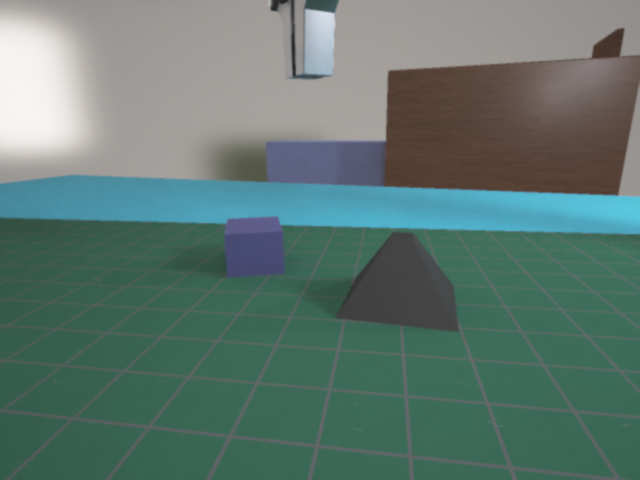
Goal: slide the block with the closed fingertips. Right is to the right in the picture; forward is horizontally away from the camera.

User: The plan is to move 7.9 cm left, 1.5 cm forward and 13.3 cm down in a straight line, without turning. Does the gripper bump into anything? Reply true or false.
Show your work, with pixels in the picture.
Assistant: Path of the gripper's tip: [308, 76] to [199, 285]
Height above the table: 11.8 cm to -1.5 cm
After 10.6 cm, a finger hits the block at [225, 228].
Answer: true
